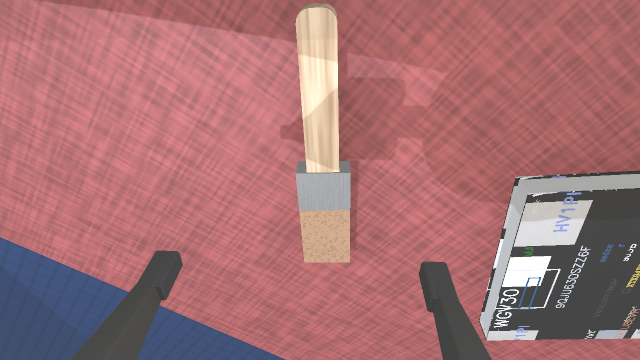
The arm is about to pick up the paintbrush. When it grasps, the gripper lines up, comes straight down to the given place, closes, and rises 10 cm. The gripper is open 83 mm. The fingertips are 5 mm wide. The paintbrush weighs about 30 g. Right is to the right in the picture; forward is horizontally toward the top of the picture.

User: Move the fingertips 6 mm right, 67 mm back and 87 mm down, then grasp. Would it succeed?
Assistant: Yes

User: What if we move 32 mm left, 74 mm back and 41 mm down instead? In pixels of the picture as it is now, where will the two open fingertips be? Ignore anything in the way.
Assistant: (179, 295) and (326, 302)
